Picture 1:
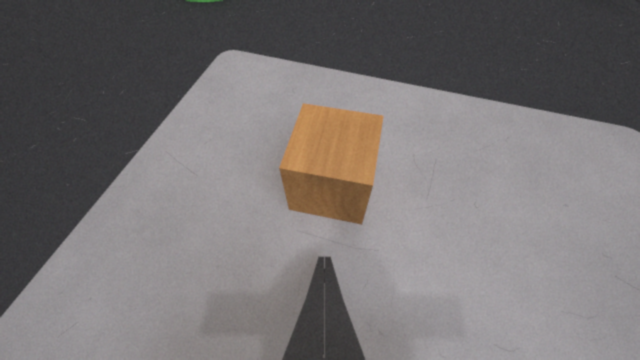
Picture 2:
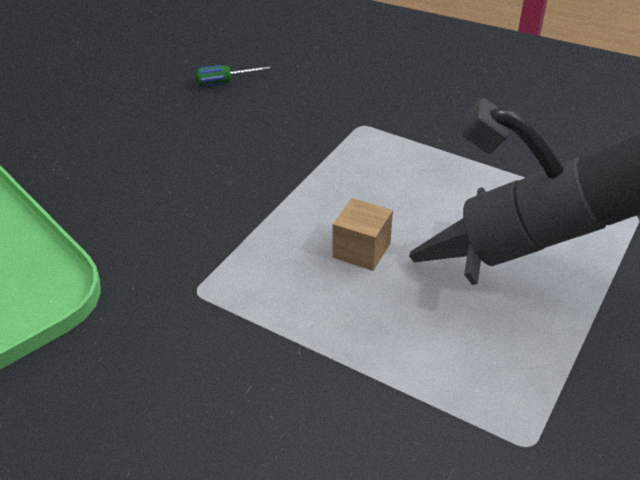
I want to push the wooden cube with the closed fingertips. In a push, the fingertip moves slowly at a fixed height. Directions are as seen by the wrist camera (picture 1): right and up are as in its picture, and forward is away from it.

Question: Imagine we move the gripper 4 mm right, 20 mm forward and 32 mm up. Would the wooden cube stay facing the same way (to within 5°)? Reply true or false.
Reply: true

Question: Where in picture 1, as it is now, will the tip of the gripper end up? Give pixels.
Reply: [331, 196]

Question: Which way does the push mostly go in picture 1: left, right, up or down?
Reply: up

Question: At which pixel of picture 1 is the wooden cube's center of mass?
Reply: [333, 165]

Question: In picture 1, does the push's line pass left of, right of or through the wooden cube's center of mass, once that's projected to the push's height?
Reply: Through it
